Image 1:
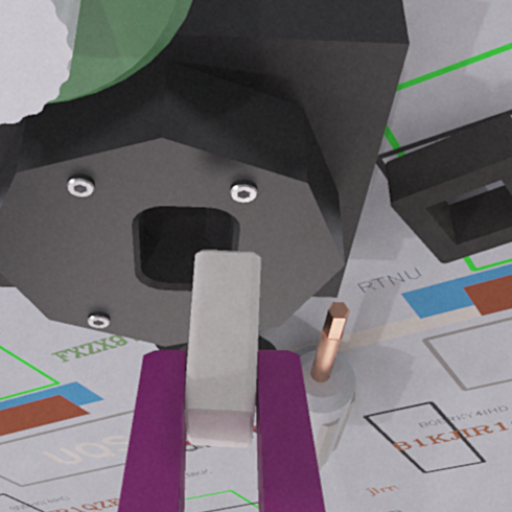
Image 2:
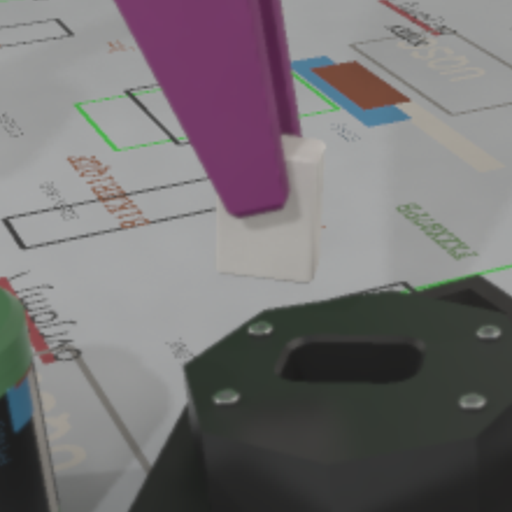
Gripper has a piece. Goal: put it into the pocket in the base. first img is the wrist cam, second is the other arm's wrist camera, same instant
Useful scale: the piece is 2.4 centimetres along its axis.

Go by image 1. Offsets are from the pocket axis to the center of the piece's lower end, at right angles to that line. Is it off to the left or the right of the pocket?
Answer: right
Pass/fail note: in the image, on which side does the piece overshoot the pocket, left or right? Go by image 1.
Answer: Right
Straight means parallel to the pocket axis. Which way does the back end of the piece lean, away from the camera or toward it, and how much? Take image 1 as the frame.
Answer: Away from the camera, 7.9 degrees.
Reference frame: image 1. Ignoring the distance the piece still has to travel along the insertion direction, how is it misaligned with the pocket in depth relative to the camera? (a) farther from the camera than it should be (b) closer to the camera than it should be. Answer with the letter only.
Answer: b
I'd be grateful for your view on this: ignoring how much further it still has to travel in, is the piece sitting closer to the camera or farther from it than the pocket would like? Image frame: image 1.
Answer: closer
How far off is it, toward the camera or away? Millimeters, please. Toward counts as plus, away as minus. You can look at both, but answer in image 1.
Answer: +15.1 mm
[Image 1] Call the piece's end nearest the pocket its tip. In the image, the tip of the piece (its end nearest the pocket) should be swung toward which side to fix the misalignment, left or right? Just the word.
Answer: left
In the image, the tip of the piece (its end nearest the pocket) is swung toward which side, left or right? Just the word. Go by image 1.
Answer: right
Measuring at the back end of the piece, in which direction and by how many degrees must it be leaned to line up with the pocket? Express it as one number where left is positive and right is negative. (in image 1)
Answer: -2.4°
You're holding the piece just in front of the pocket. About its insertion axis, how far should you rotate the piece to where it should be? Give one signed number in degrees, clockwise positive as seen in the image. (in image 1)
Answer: +2.6°
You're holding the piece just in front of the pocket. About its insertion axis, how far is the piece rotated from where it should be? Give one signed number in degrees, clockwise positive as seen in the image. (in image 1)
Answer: -2.6°
